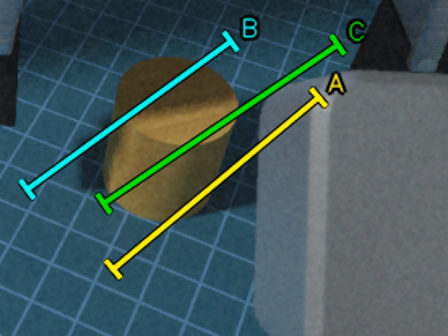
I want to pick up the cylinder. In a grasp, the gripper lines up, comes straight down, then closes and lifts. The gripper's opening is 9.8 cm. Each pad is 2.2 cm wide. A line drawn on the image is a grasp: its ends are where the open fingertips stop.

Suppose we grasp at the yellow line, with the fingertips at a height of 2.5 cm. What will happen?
A finger catches its edge, and pushes it aside.
